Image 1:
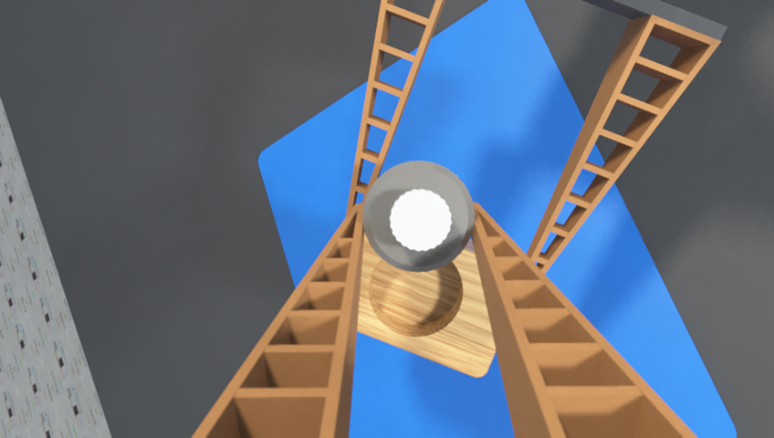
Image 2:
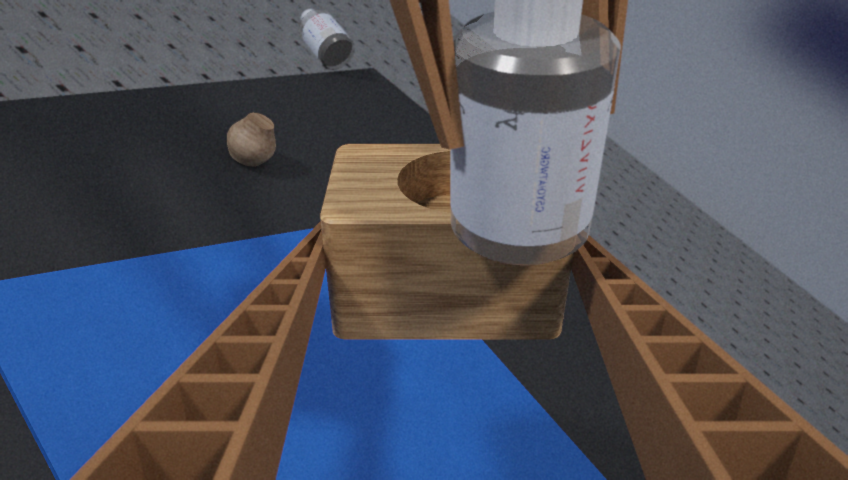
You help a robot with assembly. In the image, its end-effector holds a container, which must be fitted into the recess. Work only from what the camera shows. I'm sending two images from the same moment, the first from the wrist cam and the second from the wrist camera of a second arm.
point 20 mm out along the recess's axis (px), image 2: [464, 110]
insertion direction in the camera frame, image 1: [0.05, -0.11, 0.99]
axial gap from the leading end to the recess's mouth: 3.1 mm
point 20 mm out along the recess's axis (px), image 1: [415, 304]
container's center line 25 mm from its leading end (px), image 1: [416, 212]
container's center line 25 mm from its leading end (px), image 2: [527, 130]

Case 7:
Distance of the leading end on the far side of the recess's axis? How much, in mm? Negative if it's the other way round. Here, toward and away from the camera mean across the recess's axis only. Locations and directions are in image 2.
-26.9

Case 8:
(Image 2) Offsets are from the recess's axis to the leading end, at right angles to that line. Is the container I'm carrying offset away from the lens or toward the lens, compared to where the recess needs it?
It's offset toward the lens.
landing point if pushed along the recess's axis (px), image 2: [517, 238]
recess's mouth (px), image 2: [461, 179]

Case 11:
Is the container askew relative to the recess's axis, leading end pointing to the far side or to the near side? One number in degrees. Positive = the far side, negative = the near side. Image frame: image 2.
3

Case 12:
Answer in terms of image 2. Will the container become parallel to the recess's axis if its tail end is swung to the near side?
no
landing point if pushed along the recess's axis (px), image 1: [413, 208]
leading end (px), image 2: [518, 227]
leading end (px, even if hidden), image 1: [413, 208]
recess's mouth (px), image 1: [415, 291]

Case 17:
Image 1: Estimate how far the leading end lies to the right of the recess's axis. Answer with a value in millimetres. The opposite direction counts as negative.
-0.9

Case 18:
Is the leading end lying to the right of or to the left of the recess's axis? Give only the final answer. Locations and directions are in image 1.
left
